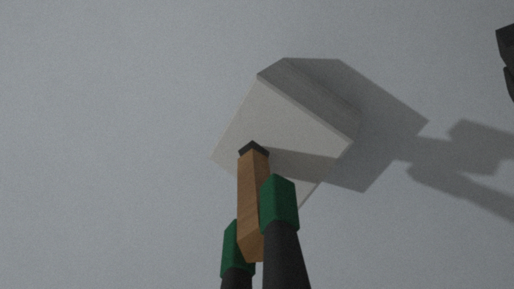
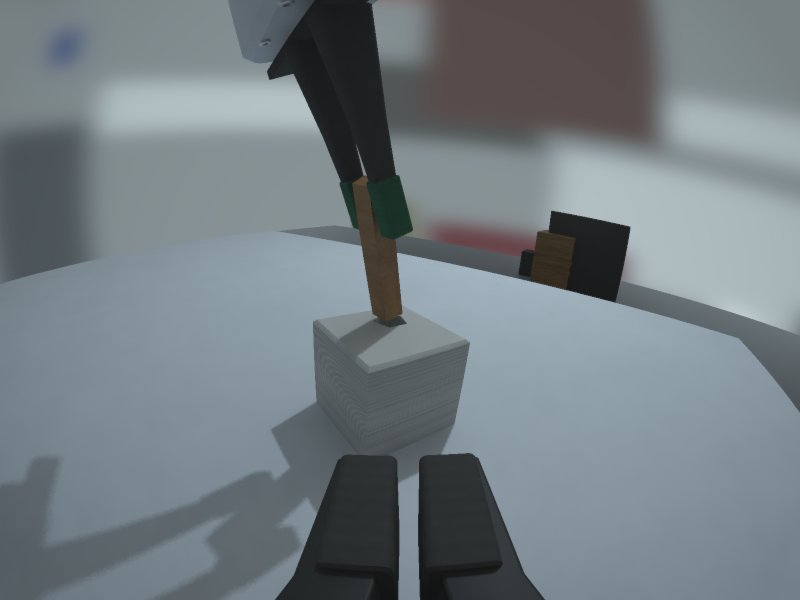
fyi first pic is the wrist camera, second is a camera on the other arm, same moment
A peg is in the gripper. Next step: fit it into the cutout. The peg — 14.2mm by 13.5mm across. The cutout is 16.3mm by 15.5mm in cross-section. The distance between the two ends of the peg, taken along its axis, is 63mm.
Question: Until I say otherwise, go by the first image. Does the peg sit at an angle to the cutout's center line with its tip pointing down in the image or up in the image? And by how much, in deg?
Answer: 0°
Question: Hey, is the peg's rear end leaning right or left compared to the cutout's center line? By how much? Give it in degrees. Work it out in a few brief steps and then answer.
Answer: Tip at [252, 162]
50 mm back along its center line: [257, 222]
If it were straight, that would be at [206, 218]
The difference has a component of 48.0 px right
At about 2.69 px/mm, that's 48.0 / 2.69 = 17.8 mm
Its rear end leans asin(17.8 / 50) = 21° that way, so its tip points left
Answer: right, 21°
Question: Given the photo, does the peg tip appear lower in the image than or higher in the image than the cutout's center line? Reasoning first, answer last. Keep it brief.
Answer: Tip at [252, 162], cutout at [254, 156]
Gap along the axis ≈ 5.0 mm
Pushed straight in, it lands at [256, 158]
Its miss has a component of 2.0 px down in the image
Scale that way ≈ 1.91 px/mm
Offset = 2.0 / 1.91 = 1.0 mm
Answer: lower
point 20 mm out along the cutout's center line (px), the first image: [239, 174]
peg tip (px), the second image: [388, 311]
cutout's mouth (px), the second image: [390, 320]
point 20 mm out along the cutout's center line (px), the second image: [393, 280]
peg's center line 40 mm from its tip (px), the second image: [378, 235]
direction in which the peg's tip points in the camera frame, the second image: [0.08, 0.79, 0.61]
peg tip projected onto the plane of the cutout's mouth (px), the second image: [387, 320]
